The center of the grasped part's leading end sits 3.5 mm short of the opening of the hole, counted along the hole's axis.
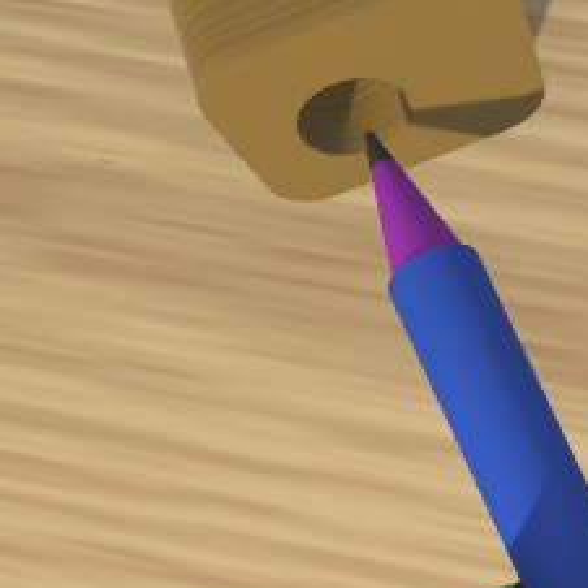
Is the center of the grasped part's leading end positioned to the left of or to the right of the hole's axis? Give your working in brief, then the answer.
Leading end at (368, 134), hole at (354, 118)
Gap along the axis ≈ 3.5 mm
Pushed straight in, it lands at (362, 115)
Its miss has a component of 8.1 px right
Scale that way ≈ 6.17 px/mm
Offset = 8.1 / 6.17 = 1.3 mm
Final answer: right
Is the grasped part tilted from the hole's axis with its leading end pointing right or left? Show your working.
Leading end at (368, 134)
50 mm back along its center line: (494, 403)
If it were straight, that would be at (459, 417)
The difference has a component of 37.6 px right
At about 6.44 px/mm, that's 37.6 / 6.44 = 5.8 mm
Its tail end leans asin(5.8 / 50) = 7° that way, so its leading end points left
Final answer: left
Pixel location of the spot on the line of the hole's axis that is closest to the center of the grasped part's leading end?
(360, 137)
